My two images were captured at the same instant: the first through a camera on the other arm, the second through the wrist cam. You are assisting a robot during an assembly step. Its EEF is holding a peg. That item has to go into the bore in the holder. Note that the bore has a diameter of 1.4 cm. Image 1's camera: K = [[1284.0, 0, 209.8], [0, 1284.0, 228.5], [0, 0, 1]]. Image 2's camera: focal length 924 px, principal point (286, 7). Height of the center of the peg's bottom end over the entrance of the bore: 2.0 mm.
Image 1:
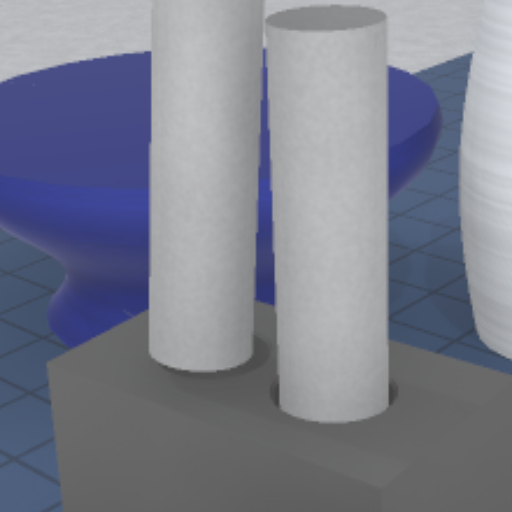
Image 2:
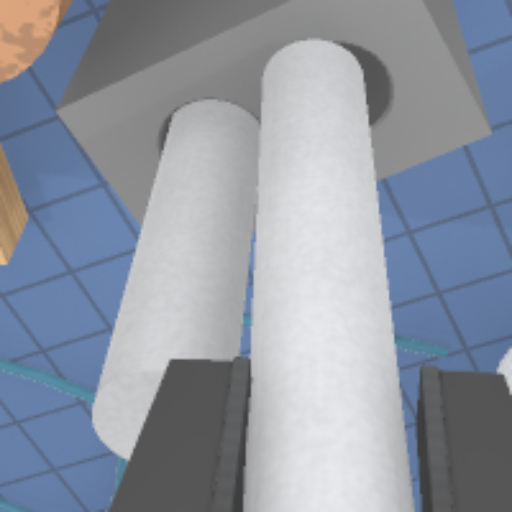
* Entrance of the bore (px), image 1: (213, 350)
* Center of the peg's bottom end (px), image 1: (200, 350)
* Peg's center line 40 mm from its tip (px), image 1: (208, 17)
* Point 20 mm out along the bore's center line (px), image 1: (205, 198)
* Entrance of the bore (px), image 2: (335, 93)
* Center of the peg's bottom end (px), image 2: (313, 81)
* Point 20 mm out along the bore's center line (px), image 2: (338, 188)
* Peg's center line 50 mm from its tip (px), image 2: (326, 457)
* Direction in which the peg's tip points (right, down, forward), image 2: [0.00, -0.51, 0.86]
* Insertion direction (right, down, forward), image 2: [0.04, -0.43, 0.90]
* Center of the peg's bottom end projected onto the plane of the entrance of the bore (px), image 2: (313, 73)
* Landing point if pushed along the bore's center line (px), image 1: (201, 365)
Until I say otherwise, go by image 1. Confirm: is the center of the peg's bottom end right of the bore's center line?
No
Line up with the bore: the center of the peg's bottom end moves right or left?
Right
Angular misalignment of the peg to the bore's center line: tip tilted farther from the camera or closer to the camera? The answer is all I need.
Closer
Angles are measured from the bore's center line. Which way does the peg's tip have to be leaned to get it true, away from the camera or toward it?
Away
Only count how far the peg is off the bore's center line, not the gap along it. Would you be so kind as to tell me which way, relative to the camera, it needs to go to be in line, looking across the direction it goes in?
Away from the camera
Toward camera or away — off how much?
3.7 mm toward the camera.
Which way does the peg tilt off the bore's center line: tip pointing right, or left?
Left
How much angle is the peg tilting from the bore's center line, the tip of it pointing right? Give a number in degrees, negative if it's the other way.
-4
